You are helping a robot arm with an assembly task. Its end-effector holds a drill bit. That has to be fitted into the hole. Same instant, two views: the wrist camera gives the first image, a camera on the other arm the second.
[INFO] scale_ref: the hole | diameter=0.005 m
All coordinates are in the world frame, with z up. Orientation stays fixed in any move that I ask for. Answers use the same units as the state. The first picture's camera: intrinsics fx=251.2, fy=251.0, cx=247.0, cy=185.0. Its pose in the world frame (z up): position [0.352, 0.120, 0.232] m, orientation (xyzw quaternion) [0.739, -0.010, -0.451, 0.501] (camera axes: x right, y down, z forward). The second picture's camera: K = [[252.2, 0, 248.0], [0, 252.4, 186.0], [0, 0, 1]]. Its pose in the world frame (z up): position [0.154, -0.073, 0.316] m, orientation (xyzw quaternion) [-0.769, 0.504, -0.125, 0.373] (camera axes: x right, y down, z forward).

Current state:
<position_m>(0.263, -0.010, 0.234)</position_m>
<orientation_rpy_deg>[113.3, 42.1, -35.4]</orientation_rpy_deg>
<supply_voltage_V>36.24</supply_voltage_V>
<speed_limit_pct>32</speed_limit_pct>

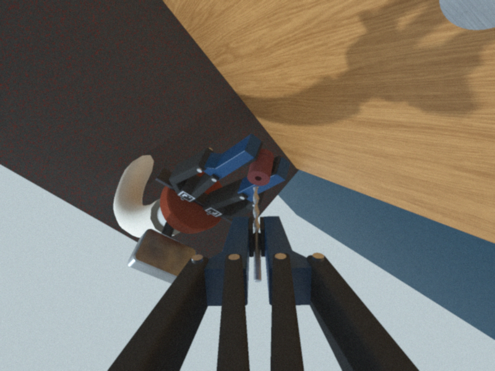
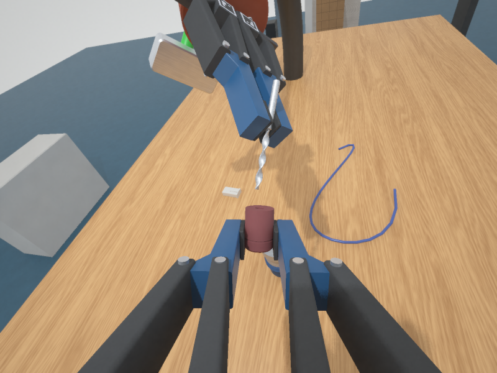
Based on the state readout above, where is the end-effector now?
(0.263, -0.010, 0.234)
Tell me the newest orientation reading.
[113.3, 42.1, -35.4]
